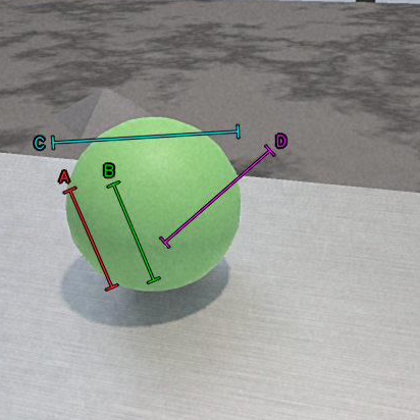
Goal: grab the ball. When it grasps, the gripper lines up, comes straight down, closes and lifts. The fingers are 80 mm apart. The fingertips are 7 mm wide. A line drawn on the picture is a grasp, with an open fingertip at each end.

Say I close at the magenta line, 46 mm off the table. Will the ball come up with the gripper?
No.
